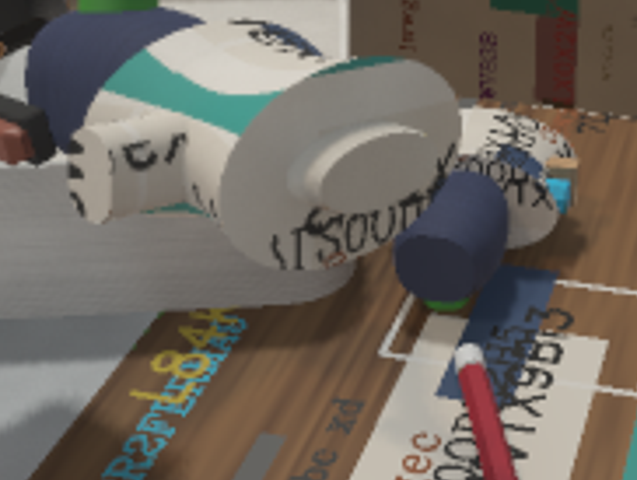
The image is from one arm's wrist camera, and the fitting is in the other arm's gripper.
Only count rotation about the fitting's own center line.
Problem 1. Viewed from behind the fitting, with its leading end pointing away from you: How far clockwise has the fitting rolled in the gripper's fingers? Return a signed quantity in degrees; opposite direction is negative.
-17
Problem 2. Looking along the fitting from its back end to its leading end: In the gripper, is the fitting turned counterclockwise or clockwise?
counterclockwise
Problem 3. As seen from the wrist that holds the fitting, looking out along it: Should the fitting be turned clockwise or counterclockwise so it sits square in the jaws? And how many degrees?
clockwise, 17°
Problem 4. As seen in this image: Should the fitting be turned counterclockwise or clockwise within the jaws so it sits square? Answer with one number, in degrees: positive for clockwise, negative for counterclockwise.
-17
